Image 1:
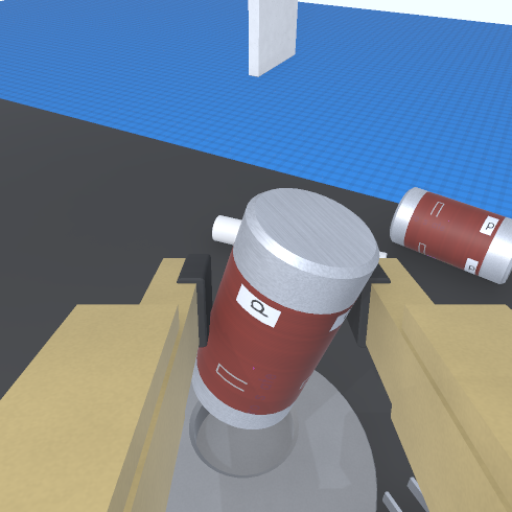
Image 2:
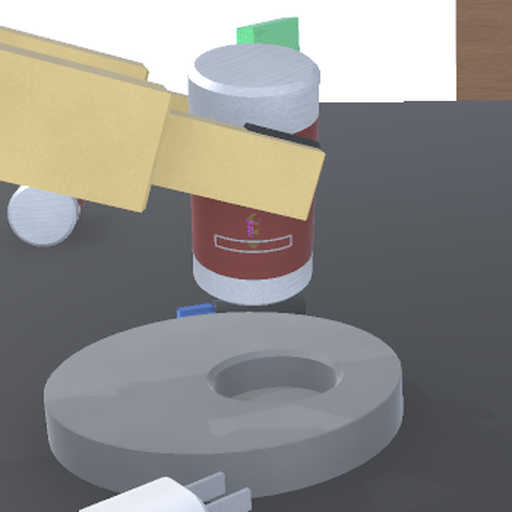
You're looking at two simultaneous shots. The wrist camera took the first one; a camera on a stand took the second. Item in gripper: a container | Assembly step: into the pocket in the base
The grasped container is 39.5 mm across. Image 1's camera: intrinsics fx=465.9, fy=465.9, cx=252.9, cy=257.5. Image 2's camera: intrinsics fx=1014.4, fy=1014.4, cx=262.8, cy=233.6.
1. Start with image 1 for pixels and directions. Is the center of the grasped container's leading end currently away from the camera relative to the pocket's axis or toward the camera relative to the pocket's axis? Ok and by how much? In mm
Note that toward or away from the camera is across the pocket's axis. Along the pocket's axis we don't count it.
Toward, 5.6 mm
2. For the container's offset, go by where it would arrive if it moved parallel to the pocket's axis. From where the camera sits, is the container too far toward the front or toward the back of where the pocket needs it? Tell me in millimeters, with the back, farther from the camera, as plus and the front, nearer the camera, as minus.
-5.6 mm
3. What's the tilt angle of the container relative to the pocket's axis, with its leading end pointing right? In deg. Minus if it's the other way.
-17
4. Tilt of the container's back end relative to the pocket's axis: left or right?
Right
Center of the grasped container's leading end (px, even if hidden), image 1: [242, 383]
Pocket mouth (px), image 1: [243, 423]
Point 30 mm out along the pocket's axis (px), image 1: [243, 381]
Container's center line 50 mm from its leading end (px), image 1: [286, 287]
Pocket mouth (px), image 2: [274, 374]
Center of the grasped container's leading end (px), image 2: [252, 275]
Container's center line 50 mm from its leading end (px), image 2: [253, 139]
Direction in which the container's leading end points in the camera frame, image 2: [-0.01, 0.86, 0.51]
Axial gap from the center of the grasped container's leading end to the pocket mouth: 36.3 mm
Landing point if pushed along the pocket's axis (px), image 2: [258, 376]
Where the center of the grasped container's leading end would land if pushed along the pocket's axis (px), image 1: [243, 435]
